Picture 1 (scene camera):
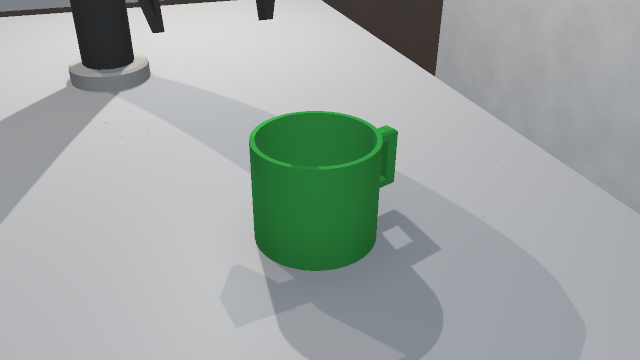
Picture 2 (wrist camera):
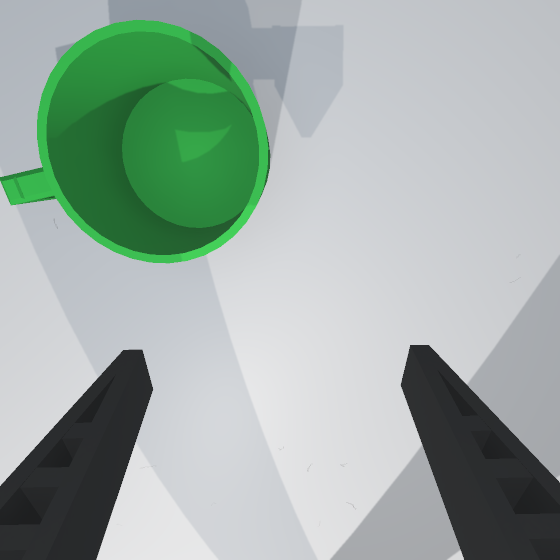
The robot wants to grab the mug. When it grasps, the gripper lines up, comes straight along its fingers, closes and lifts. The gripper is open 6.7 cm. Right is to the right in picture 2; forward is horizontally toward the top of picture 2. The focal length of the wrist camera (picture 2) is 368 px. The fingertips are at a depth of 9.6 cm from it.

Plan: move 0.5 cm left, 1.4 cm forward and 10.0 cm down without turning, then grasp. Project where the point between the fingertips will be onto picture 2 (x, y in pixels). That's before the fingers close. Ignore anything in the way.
[265, 241]

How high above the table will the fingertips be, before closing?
4.2 cm

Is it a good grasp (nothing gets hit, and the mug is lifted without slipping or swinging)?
No.

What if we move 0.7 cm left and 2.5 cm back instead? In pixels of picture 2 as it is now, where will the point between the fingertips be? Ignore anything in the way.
[253, 446]

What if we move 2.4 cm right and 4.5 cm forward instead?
[384, 190]

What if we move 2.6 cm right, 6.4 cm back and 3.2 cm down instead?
[342, 467]
